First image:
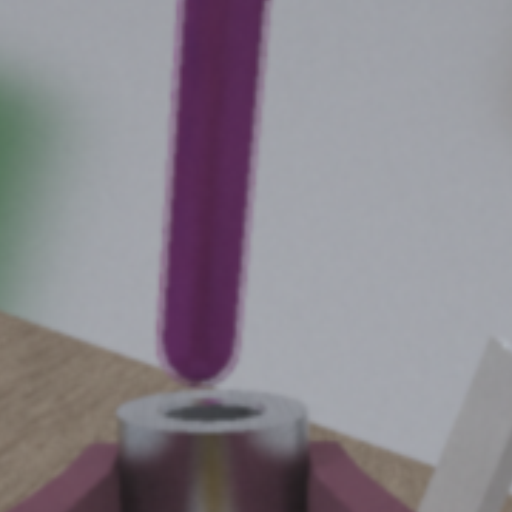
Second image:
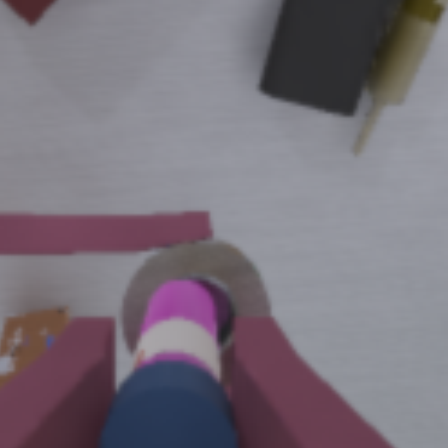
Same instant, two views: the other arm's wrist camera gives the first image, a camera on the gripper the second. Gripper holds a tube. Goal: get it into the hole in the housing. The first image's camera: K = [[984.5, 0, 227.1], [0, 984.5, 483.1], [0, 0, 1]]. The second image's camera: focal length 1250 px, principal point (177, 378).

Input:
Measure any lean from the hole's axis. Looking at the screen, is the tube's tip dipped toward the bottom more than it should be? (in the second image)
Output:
No
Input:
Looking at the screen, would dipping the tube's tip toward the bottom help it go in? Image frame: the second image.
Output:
Yes
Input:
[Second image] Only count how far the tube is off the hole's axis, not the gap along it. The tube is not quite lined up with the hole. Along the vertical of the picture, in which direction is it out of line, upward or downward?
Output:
Upward
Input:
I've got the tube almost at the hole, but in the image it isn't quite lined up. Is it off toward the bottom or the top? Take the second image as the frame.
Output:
top
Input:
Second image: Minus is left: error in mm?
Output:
-2.6 mm
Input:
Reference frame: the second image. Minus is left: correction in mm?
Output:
2.6 mm
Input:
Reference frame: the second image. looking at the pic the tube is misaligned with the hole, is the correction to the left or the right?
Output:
to the right
